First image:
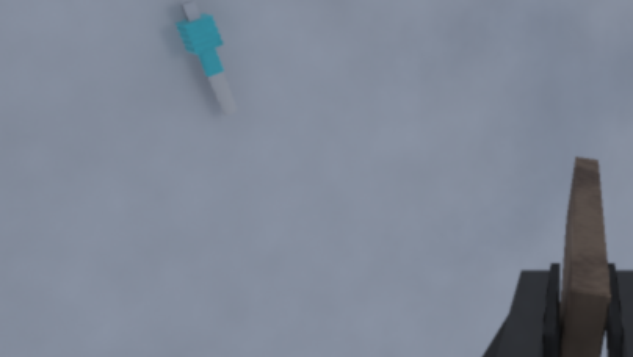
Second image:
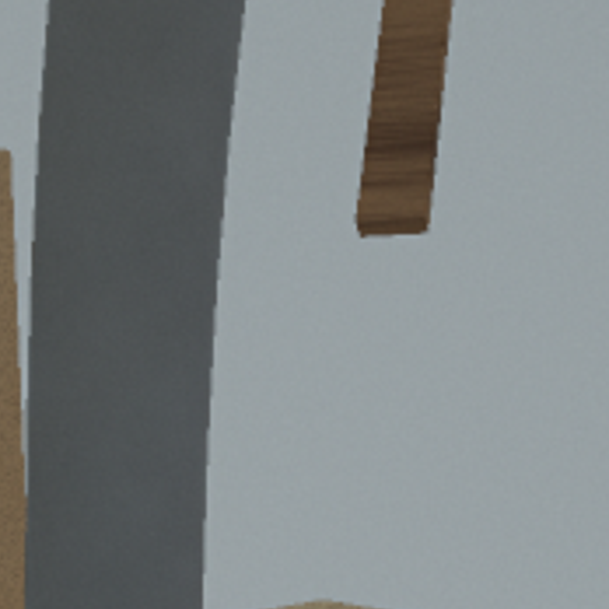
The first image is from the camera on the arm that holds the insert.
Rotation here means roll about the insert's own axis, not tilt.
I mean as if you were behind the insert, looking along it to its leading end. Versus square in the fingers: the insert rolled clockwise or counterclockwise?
Clockwise

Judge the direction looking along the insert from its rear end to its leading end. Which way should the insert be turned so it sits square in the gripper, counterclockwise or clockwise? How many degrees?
Counterclockwise, 8°

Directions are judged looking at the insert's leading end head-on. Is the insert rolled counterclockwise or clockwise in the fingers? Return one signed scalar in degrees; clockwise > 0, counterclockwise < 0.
-8
